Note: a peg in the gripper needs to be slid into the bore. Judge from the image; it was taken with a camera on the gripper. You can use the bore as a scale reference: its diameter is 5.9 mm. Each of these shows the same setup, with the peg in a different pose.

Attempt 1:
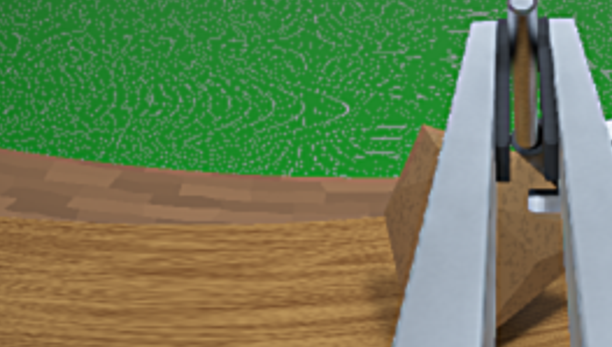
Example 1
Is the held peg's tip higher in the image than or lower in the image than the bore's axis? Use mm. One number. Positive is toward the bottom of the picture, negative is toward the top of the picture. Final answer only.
1.6

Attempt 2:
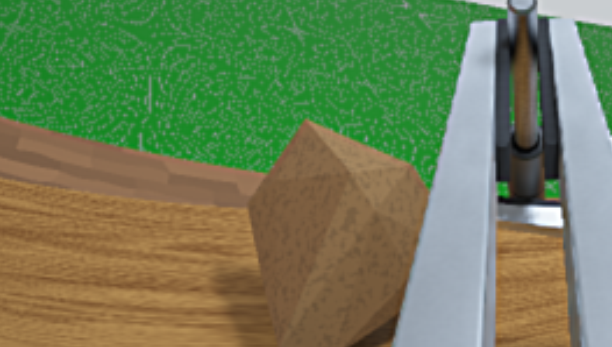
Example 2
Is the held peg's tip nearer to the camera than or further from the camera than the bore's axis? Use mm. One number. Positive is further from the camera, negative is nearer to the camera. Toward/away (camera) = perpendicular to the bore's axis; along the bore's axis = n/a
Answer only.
0.0

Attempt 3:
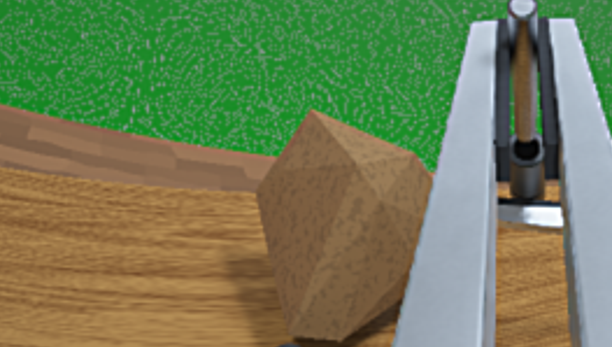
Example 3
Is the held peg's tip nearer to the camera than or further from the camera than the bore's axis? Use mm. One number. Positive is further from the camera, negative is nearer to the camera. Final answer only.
0.5

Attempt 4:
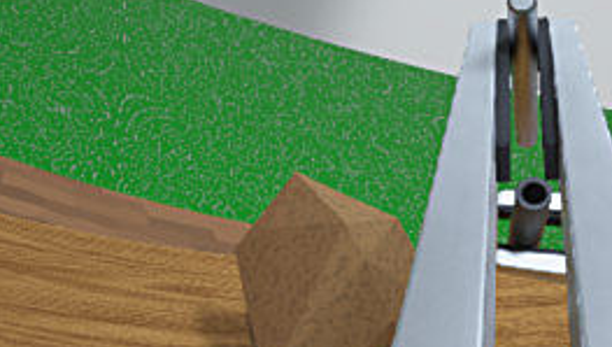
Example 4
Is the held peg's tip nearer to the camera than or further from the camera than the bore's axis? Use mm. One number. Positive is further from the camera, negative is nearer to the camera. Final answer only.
-0.9

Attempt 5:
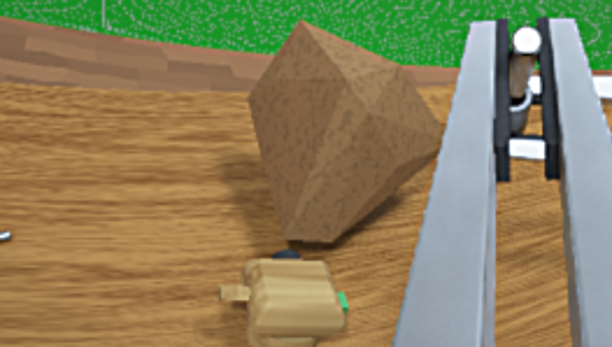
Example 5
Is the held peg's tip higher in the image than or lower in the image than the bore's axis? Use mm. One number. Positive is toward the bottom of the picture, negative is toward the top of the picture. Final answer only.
3.3

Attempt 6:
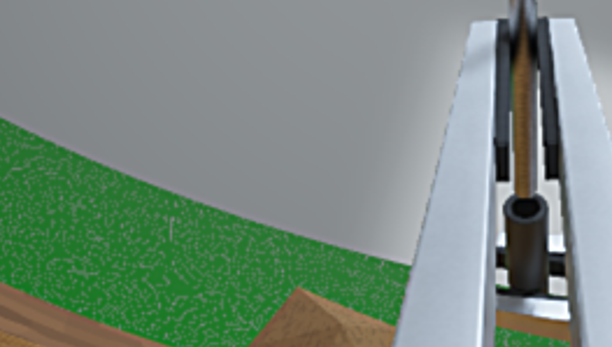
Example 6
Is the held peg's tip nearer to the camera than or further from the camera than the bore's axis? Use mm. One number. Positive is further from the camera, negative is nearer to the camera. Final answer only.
-1.4

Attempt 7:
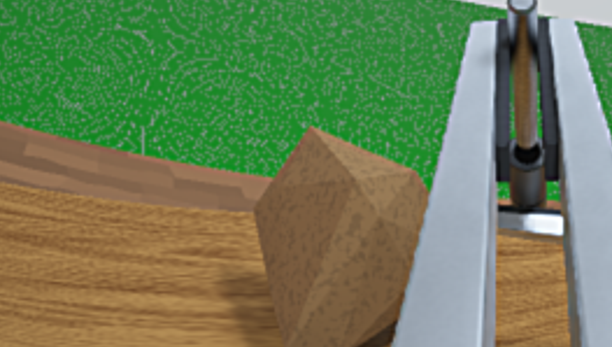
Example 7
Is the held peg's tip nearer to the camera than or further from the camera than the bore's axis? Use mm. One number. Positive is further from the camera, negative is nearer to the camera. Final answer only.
0.0

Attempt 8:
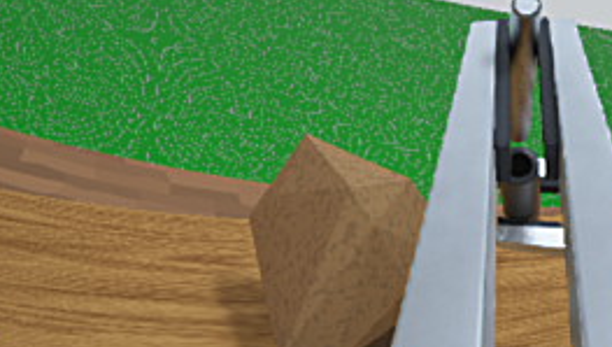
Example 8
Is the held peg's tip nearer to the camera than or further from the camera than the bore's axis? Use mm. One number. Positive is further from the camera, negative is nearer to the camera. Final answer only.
3.9
